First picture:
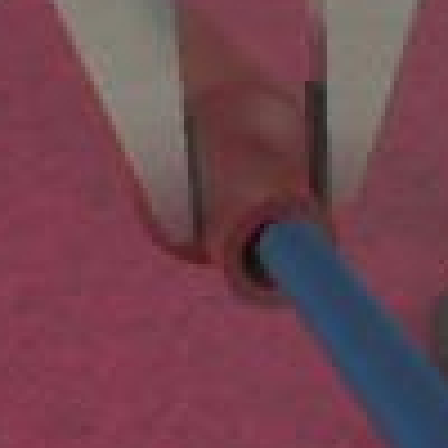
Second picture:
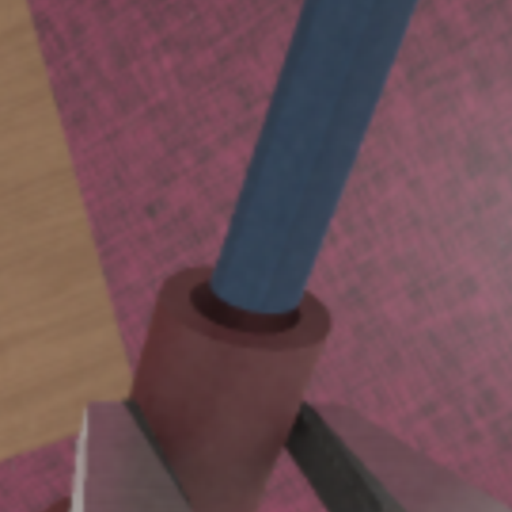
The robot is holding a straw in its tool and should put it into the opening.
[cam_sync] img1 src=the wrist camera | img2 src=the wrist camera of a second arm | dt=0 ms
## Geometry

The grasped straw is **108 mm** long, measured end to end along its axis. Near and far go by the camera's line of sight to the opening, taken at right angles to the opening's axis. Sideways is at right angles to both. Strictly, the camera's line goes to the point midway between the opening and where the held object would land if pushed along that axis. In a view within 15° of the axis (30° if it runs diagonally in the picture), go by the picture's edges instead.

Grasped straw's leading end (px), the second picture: (254,290)
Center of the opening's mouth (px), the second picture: (244,305)
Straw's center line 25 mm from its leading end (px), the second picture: (347,34)

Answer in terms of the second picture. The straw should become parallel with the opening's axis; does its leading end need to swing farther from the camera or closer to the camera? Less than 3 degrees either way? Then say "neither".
neither
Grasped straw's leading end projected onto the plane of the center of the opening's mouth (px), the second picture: (245,316)
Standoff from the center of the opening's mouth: 3.0 mm

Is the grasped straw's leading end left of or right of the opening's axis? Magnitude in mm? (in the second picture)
Right, 0.4 mm
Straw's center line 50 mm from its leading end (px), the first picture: (400,394)
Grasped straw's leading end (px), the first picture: (288,245)

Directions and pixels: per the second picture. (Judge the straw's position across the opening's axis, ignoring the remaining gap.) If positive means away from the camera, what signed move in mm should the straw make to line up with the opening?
+2.1 mm

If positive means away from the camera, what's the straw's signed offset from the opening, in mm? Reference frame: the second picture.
-2.1 mm
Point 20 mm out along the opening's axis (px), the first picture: (316,305)
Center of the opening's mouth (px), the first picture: (280,253)
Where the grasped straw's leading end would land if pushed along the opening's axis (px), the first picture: (283,238)
